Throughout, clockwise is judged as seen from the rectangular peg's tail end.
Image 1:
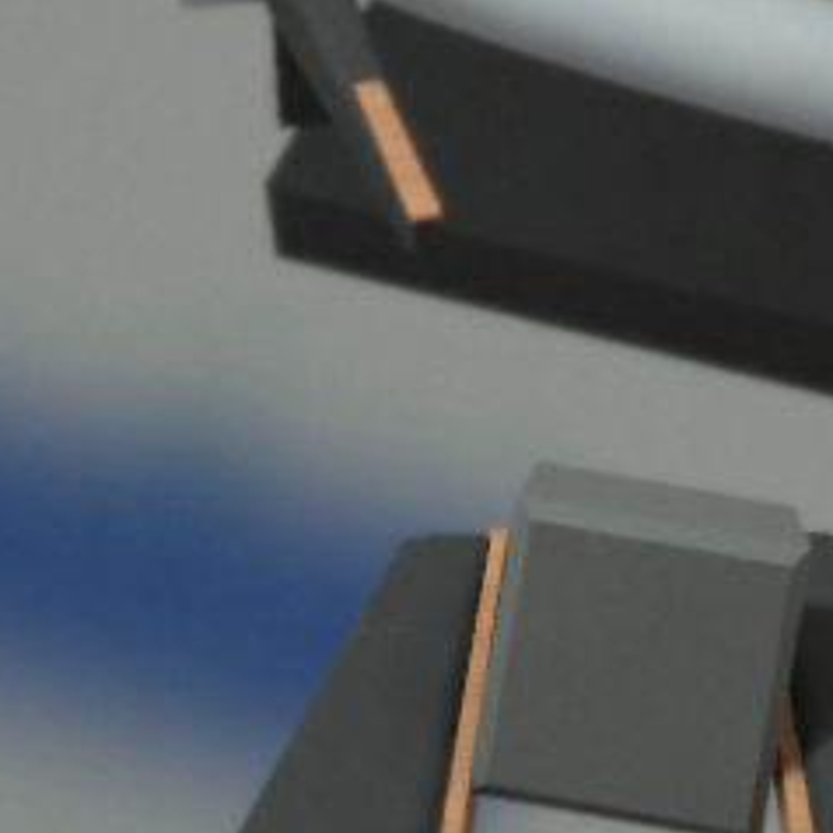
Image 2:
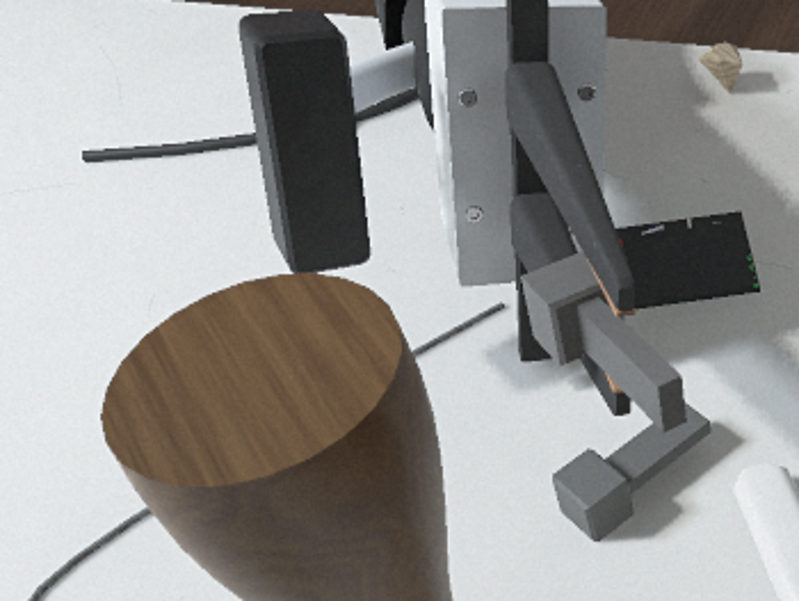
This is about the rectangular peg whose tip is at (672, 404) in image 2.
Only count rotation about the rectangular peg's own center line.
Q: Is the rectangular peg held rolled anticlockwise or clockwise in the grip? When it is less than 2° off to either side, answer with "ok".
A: clockwise
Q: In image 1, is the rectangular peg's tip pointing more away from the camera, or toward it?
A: away
